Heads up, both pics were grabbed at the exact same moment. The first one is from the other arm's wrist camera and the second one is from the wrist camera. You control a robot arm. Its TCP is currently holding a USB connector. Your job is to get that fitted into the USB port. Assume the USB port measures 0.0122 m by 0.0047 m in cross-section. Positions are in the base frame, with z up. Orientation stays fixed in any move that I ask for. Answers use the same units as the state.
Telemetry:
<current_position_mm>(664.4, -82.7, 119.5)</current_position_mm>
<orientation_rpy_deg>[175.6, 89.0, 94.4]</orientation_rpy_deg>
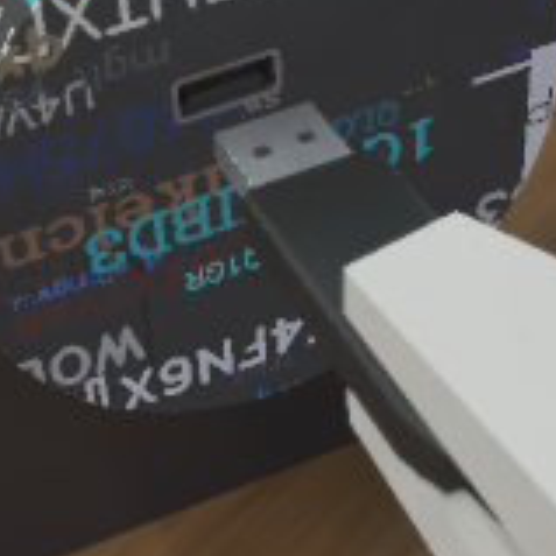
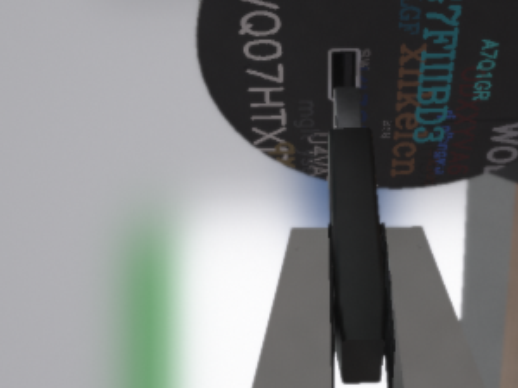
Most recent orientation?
[175.6, 89.0, 94.4]
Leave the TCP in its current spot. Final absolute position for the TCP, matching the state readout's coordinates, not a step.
(664.4, -82.7, 119.5)
